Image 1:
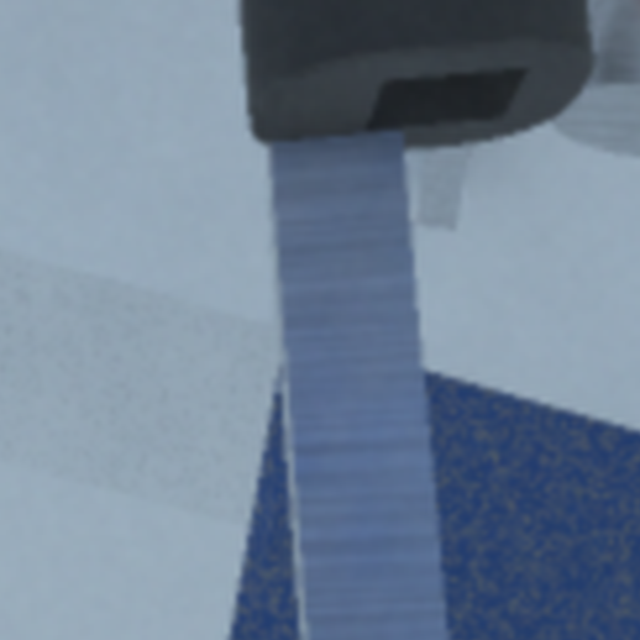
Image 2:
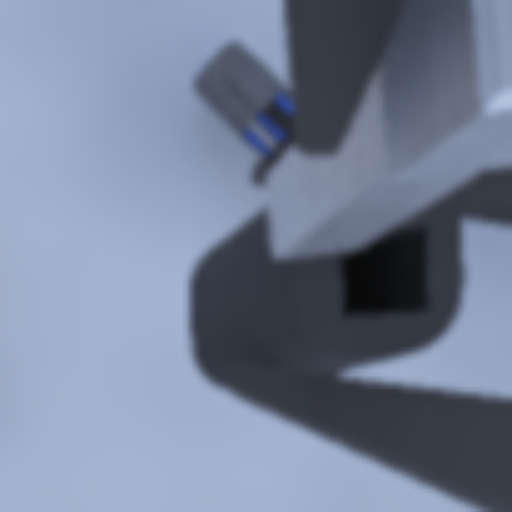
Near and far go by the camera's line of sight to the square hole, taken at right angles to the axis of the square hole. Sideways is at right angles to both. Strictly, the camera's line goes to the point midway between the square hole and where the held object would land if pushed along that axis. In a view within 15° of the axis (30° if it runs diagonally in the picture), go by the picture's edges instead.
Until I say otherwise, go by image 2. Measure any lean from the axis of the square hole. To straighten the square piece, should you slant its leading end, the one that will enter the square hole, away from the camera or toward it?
toward
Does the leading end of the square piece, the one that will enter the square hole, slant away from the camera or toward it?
away
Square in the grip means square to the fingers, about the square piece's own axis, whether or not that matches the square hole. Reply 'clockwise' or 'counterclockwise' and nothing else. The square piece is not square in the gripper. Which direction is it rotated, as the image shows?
counterclockwise
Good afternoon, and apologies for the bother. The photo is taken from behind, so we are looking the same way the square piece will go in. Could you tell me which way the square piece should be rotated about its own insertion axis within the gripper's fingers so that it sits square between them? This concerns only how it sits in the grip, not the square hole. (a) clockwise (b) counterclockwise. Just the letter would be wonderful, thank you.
a
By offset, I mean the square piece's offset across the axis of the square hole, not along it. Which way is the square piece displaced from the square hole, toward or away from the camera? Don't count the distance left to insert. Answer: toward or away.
toward
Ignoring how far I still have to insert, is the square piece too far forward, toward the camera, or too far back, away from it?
It's too far forward.
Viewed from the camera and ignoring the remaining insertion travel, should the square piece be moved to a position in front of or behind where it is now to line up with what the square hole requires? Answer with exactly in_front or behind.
behind
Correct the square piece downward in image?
Yes
